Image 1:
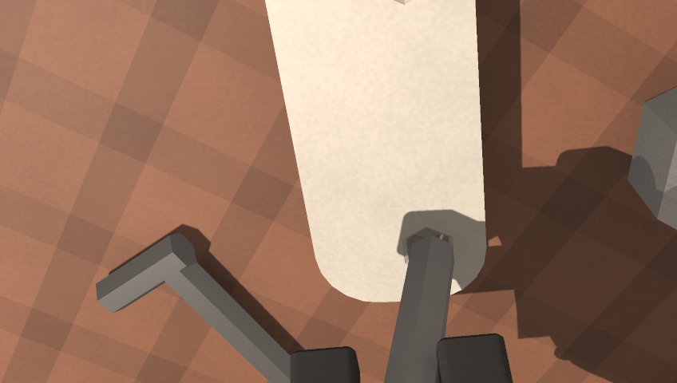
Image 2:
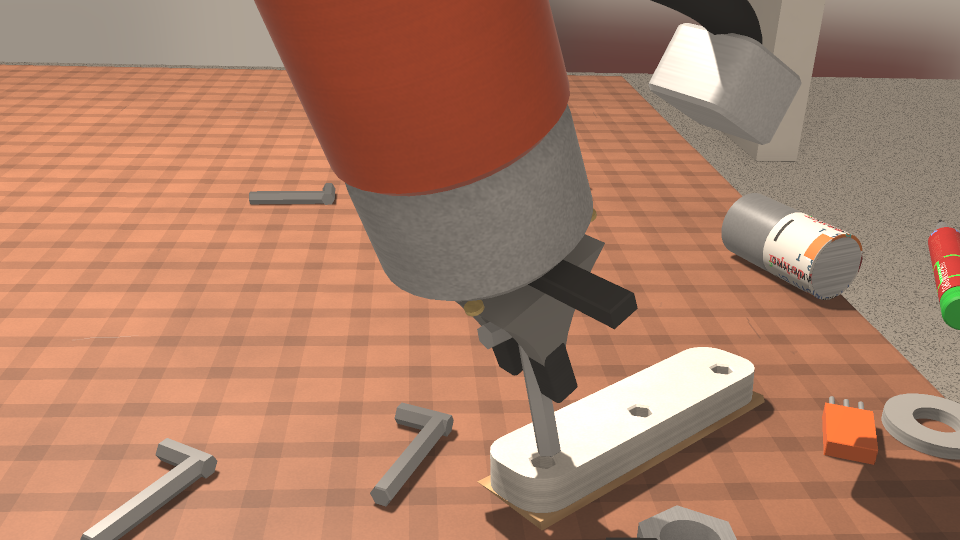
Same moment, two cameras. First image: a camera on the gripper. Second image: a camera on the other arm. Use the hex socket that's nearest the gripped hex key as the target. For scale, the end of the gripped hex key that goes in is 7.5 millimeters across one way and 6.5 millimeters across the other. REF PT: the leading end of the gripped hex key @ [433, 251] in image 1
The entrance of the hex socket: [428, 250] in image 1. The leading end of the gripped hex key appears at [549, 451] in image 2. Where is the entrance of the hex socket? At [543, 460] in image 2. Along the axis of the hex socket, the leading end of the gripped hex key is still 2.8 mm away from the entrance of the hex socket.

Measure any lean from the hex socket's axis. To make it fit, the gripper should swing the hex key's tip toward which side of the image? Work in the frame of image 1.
Left
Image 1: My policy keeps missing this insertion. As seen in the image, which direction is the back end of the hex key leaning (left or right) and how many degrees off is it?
Left, 8 degrees
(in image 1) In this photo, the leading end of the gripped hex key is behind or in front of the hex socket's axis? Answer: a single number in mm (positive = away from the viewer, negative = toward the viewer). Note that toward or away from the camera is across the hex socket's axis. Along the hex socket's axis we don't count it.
-1.8
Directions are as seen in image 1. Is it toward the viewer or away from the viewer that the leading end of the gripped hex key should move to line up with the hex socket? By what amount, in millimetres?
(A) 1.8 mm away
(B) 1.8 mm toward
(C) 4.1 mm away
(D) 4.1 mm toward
A
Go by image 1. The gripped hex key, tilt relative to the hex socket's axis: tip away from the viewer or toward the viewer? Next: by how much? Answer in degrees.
5 degrees toward
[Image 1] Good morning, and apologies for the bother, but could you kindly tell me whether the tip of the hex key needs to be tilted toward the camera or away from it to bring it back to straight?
Away
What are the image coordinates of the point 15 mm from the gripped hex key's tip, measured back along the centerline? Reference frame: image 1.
[422, 318]
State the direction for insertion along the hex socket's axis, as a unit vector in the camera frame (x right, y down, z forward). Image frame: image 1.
[0.10, -0.50, 0.86]
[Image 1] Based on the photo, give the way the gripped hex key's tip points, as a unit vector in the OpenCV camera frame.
[0.22, -0.58, 0.79]
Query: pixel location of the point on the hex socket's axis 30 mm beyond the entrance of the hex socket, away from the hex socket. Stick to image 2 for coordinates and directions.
[543, 372]
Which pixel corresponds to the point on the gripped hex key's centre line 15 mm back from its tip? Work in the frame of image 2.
[541, 408]
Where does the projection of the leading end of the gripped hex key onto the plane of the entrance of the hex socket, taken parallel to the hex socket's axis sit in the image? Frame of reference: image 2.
[549, 459]
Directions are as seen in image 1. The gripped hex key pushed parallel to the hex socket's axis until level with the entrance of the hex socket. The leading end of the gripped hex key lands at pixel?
[433, 241]
